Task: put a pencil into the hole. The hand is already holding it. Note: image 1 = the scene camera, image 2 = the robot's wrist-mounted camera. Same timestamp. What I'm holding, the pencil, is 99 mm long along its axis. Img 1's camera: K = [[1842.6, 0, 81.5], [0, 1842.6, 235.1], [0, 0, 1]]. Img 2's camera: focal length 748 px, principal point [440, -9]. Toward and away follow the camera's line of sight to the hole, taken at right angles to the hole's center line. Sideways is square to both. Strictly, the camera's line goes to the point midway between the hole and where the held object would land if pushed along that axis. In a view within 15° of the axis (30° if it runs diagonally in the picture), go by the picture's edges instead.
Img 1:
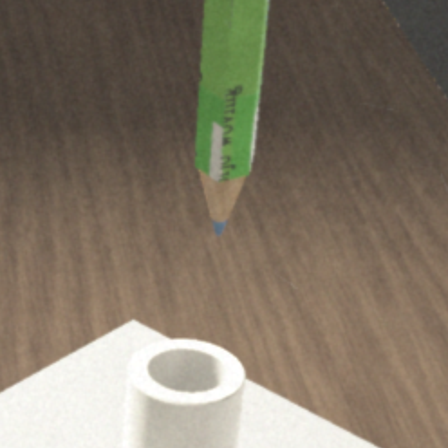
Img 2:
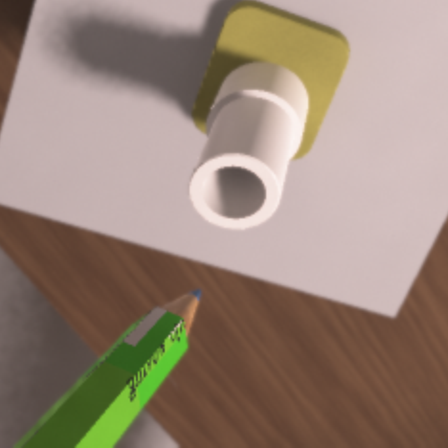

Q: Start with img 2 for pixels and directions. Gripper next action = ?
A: Swing the pencil's rear end 11 degrees right and 19 degrees away from the camera, pivoting on its leading end. Move the pencil 4.8 mm towards the camera. Then push it straight in.
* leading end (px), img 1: [218, 233]
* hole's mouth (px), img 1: [187, 370]
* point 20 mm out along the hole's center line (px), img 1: [195, 273]
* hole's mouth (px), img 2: [234, 192]
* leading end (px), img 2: [198, 291]
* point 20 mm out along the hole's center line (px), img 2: [214, 252]
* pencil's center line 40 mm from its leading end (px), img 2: [103, 401]
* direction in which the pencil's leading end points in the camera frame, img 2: [0.02, 0.00, 1.00]
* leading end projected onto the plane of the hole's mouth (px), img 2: [225, 208]
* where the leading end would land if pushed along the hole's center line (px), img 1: [206, 361]
